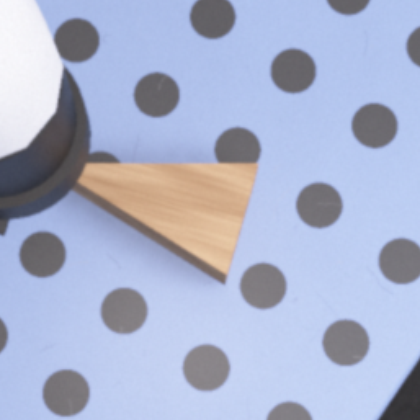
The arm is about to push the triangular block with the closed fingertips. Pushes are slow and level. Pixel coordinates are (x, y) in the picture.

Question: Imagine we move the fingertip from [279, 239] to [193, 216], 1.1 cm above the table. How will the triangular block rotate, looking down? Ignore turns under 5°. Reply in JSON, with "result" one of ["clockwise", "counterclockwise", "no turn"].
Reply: {"result": "no turn"}
